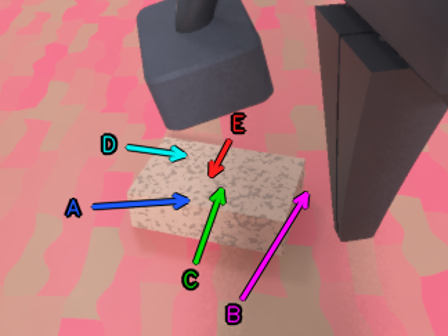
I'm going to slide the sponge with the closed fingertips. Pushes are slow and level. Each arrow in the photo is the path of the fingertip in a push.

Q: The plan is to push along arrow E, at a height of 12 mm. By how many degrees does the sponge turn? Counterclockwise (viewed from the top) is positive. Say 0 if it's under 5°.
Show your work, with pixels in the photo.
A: The push goes from [229, 141] to [211, 175].
In the photo, it goes mostly down.
The center of mass is at [219, 192].
The push's line passes left of the center of mass.
Pushing down, left of the center of mass, turns it counterclockwise.
Answer: 16
